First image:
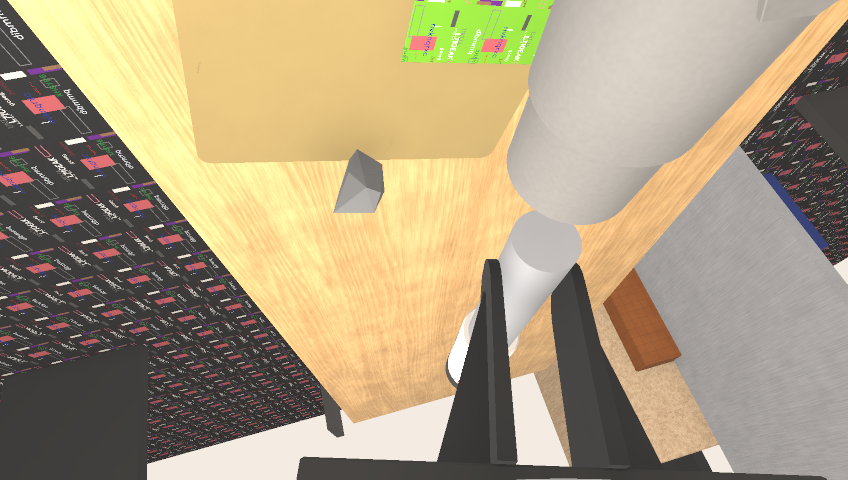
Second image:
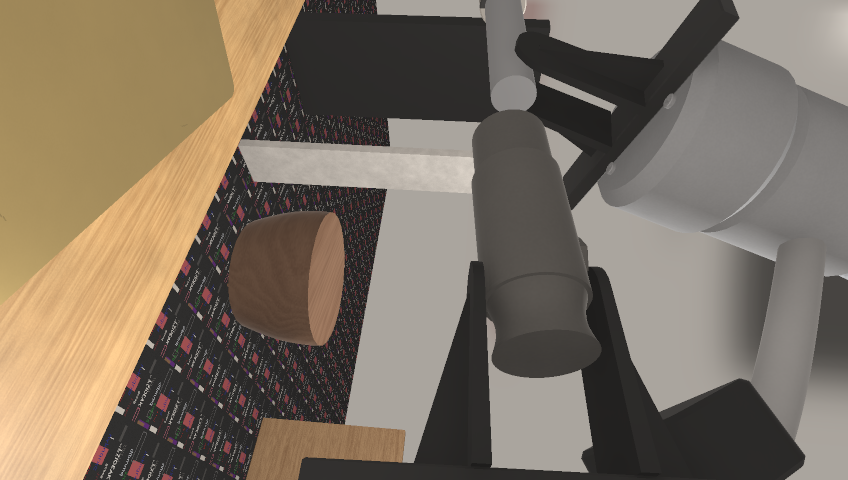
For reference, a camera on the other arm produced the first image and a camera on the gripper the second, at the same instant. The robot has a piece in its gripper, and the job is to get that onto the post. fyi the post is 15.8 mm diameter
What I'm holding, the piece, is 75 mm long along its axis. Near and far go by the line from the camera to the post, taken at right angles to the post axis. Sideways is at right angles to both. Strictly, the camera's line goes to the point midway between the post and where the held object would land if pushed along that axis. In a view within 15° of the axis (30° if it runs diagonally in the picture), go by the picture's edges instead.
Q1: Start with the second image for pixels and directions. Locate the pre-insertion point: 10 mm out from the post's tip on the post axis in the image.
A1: (515, 113)

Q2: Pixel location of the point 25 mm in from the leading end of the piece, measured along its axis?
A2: (518, 195)

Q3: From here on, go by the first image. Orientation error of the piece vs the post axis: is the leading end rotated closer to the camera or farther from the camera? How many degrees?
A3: 2 degrees farther

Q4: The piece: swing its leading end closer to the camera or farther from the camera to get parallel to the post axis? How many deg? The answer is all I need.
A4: 2 degrees closer

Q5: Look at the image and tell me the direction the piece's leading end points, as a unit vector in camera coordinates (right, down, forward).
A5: [-0.07, 0.43, 0.90]

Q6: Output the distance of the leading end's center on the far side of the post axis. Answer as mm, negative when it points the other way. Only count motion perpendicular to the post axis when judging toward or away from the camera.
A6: +1.2

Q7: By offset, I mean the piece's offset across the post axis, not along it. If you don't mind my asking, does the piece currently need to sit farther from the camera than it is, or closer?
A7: closer

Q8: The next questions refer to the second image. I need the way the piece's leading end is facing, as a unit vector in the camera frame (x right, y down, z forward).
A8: [0.00, -0.77, 0.63]

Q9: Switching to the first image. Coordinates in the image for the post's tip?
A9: (546, 240)

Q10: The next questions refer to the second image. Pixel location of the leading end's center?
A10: (508, 139)

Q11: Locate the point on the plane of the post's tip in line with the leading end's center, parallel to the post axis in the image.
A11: (504, 98)

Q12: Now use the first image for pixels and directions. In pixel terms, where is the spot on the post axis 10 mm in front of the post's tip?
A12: (560, 216)

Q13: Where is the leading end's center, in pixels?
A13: (569, 168)

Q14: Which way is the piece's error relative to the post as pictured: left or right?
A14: Left

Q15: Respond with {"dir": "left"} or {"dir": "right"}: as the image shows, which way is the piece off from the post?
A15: {"dir": "left"}

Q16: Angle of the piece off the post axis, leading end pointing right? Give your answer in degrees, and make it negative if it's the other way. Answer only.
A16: -2

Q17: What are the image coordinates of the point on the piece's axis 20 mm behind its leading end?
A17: (617, 90)

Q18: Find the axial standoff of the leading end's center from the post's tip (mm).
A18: 22.5

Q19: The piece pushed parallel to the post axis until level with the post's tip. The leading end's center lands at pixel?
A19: (536, 229)

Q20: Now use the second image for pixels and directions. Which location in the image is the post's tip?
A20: (513, 95)

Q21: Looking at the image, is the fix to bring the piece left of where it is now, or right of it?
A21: The fix is to bring it right.
